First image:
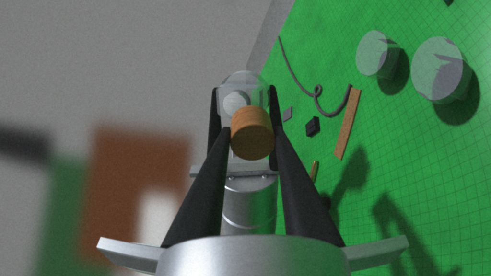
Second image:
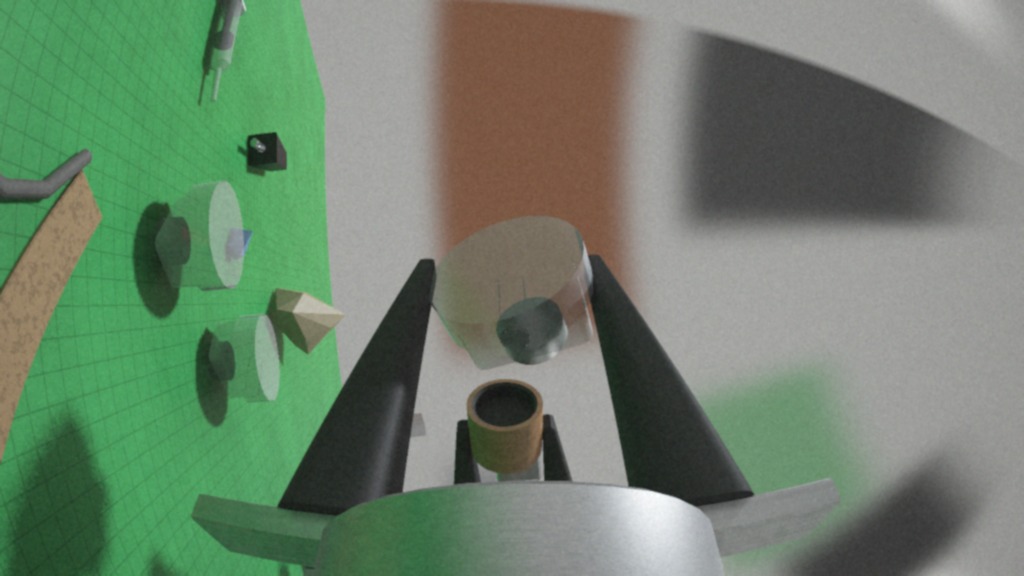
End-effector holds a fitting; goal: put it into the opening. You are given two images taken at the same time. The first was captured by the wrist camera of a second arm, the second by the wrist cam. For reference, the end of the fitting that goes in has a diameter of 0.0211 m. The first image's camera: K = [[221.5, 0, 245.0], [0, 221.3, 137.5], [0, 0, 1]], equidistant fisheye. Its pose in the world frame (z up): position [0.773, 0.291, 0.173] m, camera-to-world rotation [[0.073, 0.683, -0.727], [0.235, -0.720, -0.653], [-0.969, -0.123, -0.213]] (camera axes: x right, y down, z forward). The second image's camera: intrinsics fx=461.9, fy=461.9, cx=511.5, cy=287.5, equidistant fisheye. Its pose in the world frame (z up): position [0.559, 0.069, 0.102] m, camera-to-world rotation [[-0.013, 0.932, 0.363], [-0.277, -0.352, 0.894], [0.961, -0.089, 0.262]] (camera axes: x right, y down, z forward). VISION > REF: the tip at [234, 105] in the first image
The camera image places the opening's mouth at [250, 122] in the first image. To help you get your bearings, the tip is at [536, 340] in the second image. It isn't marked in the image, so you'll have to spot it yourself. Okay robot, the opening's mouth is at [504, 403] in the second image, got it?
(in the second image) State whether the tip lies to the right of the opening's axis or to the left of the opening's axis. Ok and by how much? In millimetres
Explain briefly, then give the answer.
Tip at [536, 340], opening at [504, 403]
Gap along the axis ≈ 27.2 mm
Pushed straight in, it lands at [536, 402]
Its miss has a component of 31.4 px right
Scale that way ≈ 2.79 px/mm
Offset = 31.4 / 2.79 = 11.3 mm
Answer: 11.3 mm right
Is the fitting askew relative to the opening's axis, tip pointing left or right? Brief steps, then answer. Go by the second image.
Tip at [536, 340]
30 mm back along its center line: [506, 270]
If it were straight, that would be at [537, 256]
The difference has a component of 31.4 px left
At about 3.48 px/mm, that's 31.4 / 3.48 = 9.0 mm
Its tail end leans asin(9.0 / 30) = 17° that way, so its tip points right
Answer: Right
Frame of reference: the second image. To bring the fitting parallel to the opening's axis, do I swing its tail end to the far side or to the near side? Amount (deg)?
10° to the far side
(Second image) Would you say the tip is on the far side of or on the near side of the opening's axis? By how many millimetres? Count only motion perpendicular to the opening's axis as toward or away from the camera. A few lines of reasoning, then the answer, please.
The second image: tip at [536, 340], opening at [504, 403]
The first image: tip at [234, 105], opening at [250, 122]
Let g be the gap along the axis, d the offset away from the second image's camera, and s the offset to the right in the second image
s ≈ 11.3 mm
In the second image it looks 19.7 mm out along the axis: 0.73 g + 0.68 d - 0.03 s = 19.7
In the first image it looks 15.1 mm out along the axis: 0.53 g + 0.85 d + 0.04 s = 15.1
Solving: g = 27.2 mm, d = 0.3 mm
Answer: 0.3 mm to the far side
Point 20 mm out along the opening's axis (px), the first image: [249, 109]
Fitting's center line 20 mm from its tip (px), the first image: [242, 98]
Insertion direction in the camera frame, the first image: [0.03, 0.58, -0.81]
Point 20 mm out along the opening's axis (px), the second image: [502, 359]
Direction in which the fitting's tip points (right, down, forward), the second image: [0.32, 0.73, 0.60]
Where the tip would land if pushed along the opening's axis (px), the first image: [234, 123]
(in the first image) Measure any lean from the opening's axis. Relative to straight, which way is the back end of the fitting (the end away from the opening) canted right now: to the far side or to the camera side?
Far side
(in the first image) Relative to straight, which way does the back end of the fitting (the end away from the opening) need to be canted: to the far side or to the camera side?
Camera side
